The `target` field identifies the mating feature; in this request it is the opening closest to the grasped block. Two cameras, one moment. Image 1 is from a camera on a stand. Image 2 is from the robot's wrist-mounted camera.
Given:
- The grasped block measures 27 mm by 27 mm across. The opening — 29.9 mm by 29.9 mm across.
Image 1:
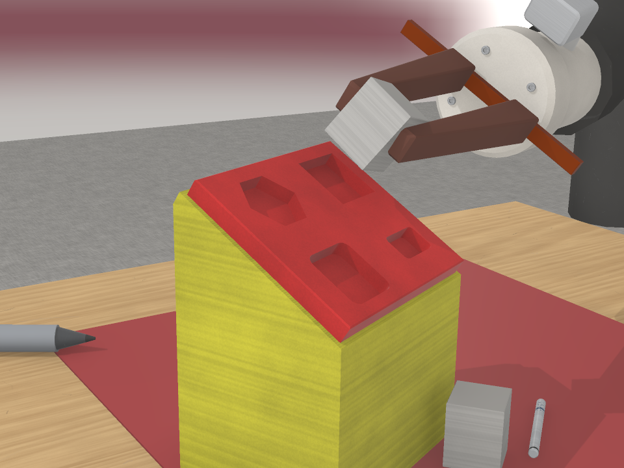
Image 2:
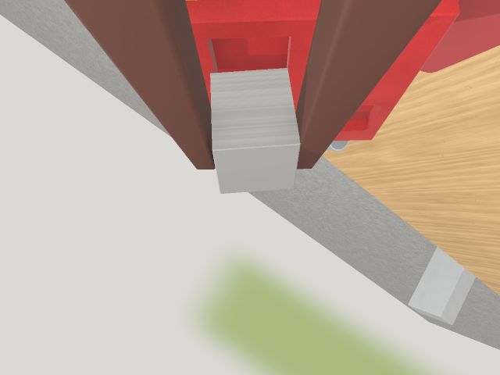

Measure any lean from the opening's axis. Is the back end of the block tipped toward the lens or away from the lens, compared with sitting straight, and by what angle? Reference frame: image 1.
Away from the lens, 12°

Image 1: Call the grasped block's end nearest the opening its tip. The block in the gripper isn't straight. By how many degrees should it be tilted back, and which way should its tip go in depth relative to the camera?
12°, tip away from the camera

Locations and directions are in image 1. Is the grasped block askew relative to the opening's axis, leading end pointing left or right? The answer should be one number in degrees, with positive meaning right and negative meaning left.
-9

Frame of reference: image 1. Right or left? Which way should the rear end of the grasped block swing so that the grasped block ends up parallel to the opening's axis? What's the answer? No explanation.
Left
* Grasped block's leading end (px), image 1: (354, 151)
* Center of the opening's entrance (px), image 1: (337, 177)
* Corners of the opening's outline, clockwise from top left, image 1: (298, 163), (331, 153), (374, 191), (343, 204)
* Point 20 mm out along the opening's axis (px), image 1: (357, 146)
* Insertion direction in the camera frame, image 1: [-0.46, 0.72, 0.52]
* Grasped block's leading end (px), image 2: (249, 97)
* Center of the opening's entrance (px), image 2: (250, 62)
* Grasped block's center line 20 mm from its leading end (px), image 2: (253, 139)
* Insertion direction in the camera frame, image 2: [0.00, -0.96, 0.27]
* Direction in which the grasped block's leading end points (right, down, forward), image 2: [-0.07, -0.86, 0.51]
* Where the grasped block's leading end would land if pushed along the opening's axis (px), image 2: (249, 60)
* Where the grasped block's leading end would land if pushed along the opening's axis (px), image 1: (338, 176)
